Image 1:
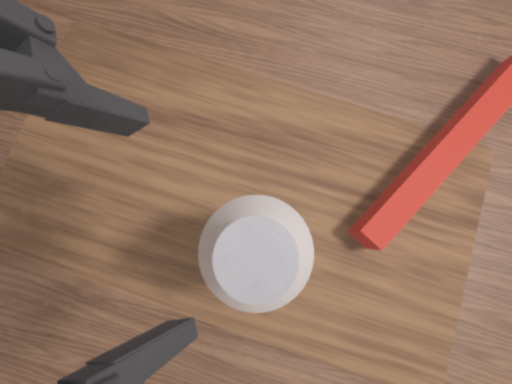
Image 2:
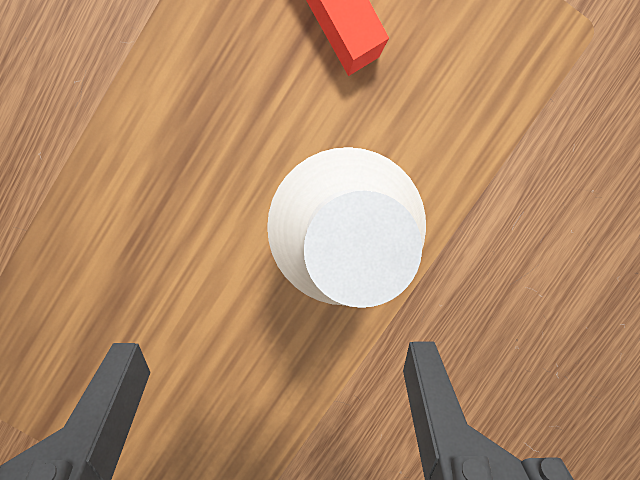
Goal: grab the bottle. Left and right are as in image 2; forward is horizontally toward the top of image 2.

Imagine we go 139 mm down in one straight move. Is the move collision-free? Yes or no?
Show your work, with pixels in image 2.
Path of the gripper's tip: [276, 357] to [297, 259]
Height above the table: 148 mm to 8 mm
After 43 mm, a finger hits the bottle at [381, 295].
Answer: No
